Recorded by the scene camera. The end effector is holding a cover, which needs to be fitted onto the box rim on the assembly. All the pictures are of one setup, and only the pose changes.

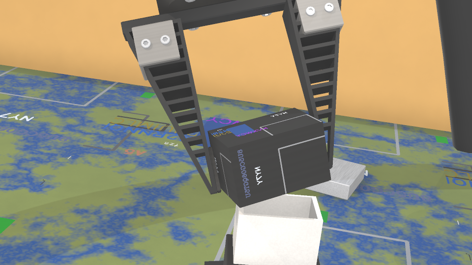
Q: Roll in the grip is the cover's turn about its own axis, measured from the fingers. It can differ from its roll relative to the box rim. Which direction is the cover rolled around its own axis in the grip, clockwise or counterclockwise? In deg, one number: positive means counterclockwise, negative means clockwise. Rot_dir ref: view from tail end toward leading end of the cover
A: 11.5
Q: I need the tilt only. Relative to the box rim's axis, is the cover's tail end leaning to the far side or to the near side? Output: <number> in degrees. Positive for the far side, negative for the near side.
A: 1.2
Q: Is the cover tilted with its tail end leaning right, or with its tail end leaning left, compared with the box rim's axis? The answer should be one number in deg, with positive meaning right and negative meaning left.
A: -15.7
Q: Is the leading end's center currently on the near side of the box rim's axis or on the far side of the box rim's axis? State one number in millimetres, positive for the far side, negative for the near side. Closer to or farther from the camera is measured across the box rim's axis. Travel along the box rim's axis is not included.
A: -7.0
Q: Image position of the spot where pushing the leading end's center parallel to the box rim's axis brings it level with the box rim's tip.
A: [269, 211]
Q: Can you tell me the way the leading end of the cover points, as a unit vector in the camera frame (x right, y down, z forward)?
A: [0.17, 0.94, 0.30]

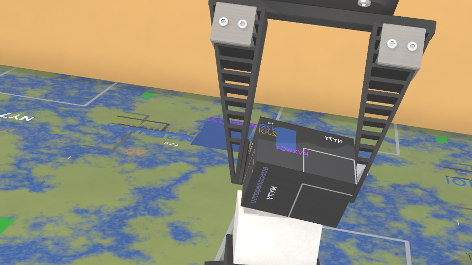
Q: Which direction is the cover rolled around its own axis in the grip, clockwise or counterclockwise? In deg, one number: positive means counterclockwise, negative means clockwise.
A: 6.6
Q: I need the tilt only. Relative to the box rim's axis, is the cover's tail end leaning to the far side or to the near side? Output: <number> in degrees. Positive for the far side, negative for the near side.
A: -17.8
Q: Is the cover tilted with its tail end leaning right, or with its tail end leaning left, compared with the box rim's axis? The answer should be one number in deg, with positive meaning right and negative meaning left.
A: 10.6
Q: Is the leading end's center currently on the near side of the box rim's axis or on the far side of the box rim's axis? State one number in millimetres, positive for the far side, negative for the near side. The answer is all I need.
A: -6.9
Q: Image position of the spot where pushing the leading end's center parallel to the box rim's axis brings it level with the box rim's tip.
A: [286, 213]
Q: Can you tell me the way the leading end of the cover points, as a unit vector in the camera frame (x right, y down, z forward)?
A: [-0.23, 0.75, 0.62]

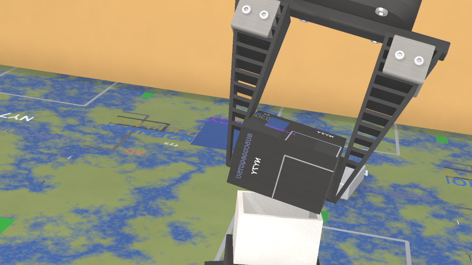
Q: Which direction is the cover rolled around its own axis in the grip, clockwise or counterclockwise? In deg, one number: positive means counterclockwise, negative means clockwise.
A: 0.0
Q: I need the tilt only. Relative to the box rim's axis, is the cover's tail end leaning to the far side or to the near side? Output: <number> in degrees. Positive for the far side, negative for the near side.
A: 1.7
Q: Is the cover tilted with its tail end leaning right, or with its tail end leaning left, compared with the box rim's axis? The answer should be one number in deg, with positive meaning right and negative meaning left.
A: 8.3
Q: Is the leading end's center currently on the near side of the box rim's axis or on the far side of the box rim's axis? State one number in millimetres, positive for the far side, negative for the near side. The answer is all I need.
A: -3.2
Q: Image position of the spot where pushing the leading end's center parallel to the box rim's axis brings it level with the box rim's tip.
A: [276, 208]
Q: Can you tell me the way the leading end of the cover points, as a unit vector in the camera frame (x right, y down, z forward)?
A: [-0.24, 0.91, 0.33]

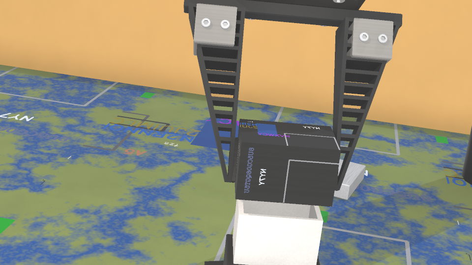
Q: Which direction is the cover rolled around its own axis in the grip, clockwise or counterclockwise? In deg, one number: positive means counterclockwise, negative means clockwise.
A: 0.0
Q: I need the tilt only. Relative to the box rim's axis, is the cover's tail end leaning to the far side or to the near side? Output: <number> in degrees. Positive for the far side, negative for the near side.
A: 0.0
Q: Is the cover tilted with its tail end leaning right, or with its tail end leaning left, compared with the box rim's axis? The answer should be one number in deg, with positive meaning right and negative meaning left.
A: 0.0
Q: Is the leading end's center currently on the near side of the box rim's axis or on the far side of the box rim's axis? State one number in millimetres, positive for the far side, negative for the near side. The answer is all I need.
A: 0.0
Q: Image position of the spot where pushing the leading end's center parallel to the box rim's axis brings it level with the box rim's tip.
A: [278, 205]
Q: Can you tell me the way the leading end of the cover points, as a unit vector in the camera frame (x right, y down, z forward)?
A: [-0.09, 0.93, 0.35]
